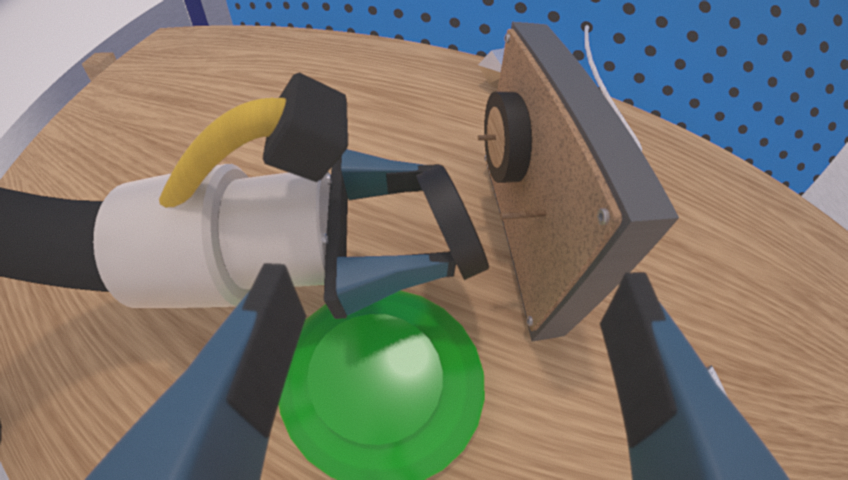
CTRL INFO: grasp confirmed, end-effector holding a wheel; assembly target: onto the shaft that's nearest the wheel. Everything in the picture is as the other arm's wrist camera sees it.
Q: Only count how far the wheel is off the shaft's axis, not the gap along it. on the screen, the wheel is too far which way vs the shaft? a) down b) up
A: b
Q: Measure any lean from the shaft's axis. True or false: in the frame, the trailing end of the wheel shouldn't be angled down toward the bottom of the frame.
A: True
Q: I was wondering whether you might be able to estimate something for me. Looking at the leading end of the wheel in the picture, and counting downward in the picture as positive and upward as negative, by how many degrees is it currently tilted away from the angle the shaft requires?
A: -20.3°
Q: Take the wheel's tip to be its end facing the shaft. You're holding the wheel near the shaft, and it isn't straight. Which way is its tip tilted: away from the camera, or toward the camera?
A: toward
